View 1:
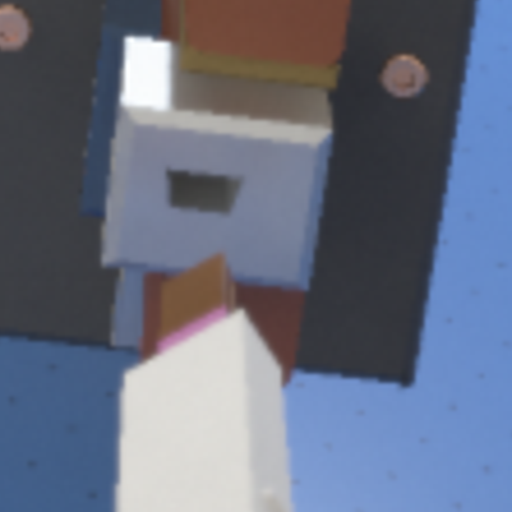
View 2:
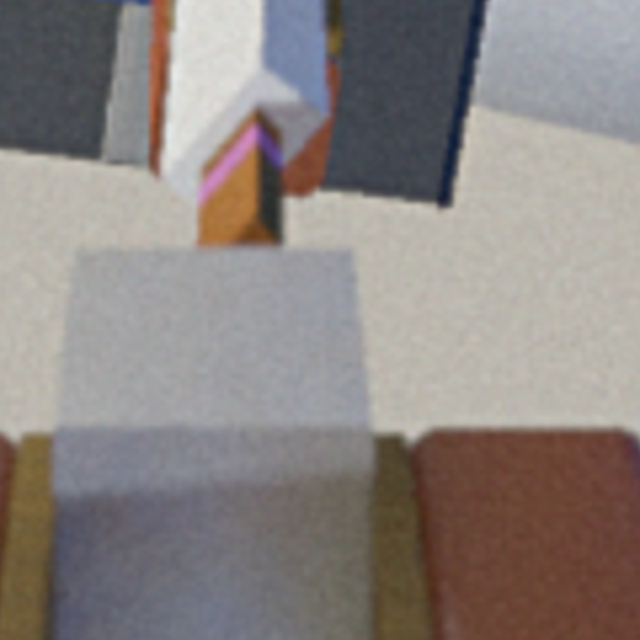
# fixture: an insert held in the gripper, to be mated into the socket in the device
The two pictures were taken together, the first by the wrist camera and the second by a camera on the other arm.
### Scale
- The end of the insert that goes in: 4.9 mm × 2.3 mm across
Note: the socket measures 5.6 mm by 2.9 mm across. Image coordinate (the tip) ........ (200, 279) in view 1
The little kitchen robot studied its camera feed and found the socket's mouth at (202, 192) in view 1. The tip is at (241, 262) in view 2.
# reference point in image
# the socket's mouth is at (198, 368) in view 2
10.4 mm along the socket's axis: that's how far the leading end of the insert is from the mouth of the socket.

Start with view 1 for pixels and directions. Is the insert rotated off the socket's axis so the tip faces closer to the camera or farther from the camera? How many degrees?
Closer, 1°

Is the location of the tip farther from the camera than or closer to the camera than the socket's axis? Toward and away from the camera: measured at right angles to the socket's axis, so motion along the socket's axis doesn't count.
Farther

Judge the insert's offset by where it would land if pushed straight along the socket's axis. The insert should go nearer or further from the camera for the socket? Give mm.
Nearer, 2.1 mm.

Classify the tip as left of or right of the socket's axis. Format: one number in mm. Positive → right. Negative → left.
-0.3

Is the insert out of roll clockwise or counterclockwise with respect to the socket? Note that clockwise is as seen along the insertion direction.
Counterclockwise

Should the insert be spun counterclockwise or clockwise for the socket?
Clockwise
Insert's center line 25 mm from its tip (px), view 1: (203, 468)
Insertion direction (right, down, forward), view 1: [0.00, -0.24, 0.97]
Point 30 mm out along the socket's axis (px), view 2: (201, 97)
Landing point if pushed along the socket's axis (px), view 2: (244, 369)
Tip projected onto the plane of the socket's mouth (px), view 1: (199, 219)

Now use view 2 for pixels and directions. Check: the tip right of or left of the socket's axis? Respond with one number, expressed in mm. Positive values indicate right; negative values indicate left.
+2.1

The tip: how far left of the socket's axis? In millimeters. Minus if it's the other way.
-2.1
